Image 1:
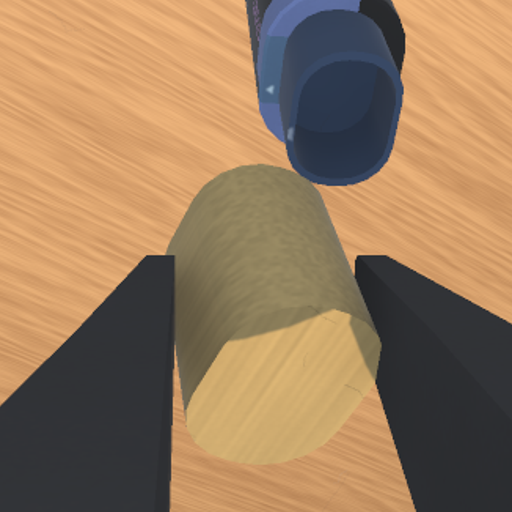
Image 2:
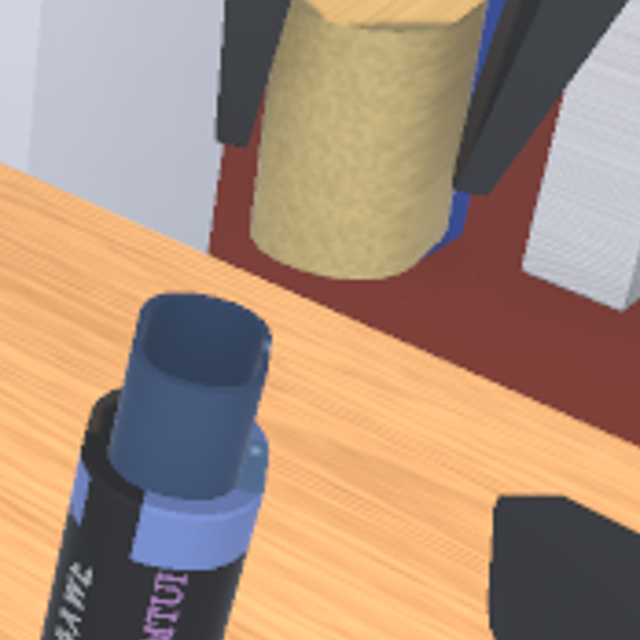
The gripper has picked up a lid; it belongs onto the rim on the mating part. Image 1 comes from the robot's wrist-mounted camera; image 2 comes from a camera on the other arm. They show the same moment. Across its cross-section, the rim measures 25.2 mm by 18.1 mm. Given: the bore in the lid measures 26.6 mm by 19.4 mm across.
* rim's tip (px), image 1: (343, 122)
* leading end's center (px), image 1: (243, 241)
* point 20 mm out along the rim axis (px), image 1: (362, 188)
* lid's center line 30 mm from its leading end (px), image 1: (278, 371)
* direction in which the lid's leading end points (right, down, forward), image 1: [-0.11, -0.60, 0.80]
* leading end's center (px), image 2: (349, 229)
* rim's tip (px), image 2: (203, 340)
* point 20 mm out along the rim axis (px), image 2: (235, 206)
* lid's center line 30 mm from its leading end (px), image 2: (380, 16)
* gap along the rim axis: 12.7 mm
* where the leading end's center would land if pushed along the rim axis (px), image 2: (326, 309)
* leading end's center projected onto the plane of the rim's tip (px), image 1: (240, 198)
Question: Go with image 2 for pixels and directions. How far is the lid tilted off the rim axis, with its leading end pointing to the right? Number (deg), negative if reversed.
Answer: +7
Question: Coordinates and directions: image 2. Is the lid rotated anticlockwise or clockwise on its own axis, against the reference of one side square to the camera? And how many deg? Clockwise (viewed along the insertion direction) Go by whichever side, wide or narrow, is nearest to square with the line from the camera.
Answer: clockwise, 20 degrees
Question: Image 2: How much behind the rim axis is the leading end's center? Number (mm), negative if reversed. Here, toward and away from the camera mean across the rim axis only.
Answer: +16.9
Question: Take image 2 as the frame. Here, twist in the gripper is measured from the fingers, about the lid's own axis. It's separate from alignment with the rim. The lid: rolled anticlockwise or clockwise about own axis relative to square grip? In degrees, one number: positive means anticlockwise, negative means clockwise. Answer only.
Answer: -25
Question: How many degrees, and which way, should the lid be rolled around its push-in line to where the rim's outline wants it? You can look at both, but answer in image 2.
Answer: 22° counterclockwise.
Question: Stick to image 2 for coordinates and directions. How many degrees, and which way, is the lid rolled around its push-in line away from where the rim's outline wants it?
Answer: 22° clockwise.
